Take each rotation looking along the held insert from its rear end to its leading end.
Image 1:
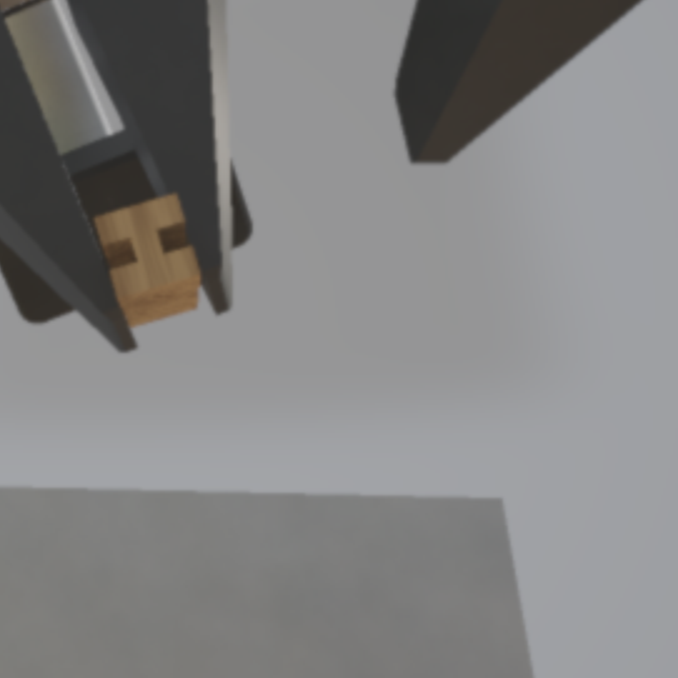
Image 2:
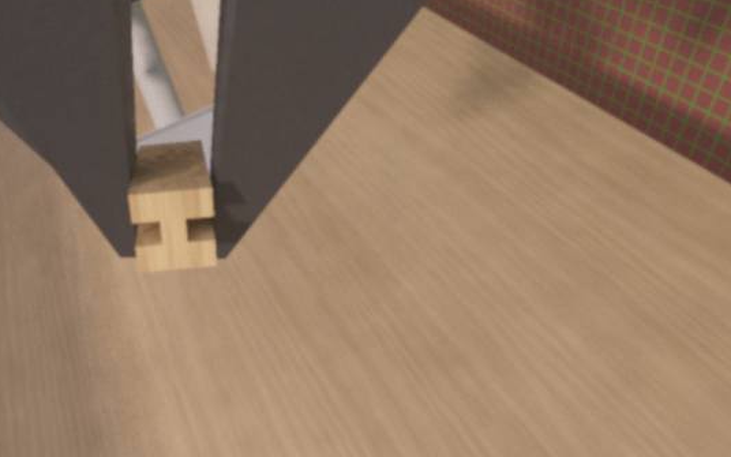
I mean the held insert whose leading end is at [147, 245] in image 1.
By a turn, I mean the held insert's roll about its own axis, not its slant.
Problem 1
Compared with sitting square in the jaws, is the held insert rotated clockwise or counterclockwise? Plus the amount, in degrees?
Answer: counterclockwise, 6 deg

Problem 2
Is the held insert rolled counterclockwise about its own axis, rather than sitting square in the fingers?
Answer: yes
